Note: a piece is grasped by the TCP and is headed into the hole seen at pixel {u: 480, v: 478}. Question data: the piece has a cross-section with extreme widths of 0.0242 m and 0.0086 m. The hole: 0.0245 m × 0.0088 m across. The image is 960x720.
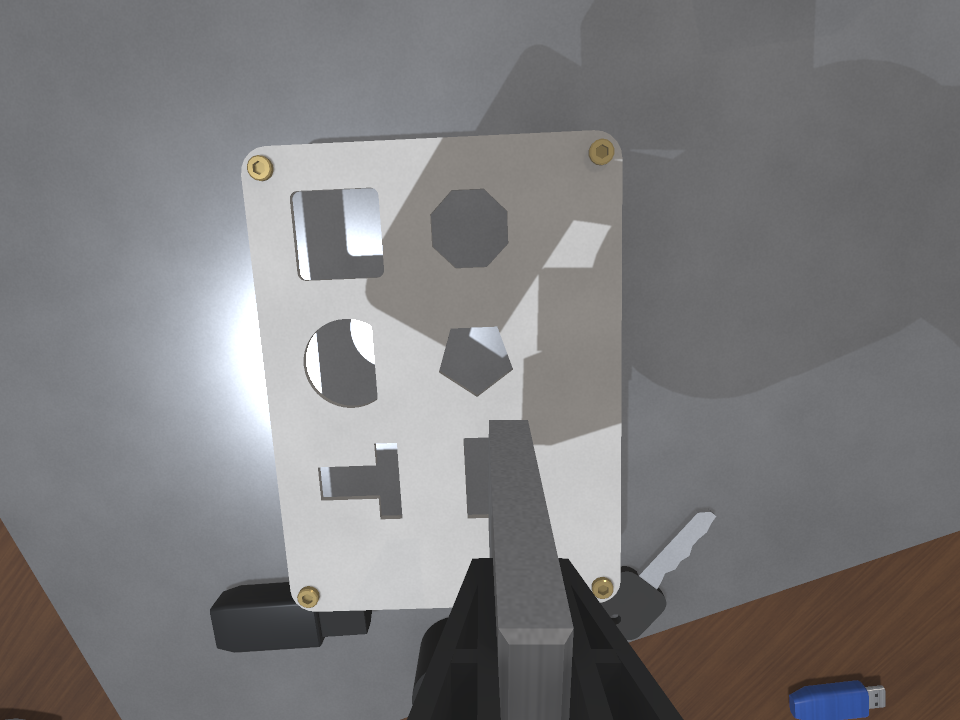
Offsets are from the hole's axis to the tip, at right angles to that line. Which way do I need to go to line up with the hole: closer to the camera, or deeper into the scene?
Deeper into the scene.
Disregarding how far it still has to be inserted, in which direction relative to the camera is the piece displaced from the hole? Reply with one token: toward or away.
toward
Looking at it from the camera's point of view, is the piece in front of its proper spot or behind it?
front
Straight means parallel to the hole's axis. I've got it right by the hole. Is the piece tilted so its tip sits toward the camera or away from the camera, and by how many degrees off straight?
Tip toward the camera, 3.7°
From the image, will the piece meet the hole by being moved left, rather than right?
Yes
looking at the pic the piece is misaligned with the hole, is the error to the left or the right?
to the right
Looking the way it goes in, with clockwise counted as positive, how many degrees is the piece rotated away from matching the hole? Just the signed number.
+2.5
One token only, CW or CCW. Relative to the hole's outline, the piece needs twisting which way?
CCW
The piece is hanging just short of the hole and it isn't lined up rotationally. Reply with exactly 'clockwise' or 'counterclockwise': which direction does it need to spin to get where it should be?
counterclockwise
